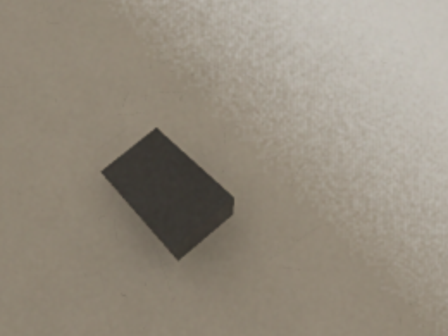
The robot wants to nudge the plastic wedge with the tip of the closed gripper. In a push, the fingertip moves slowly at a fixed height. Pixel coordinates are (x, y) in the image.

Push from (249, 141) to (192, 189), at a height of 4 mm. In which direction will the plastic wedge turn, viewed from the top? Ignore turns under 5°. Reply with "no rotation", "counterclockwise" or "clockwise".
no rotation
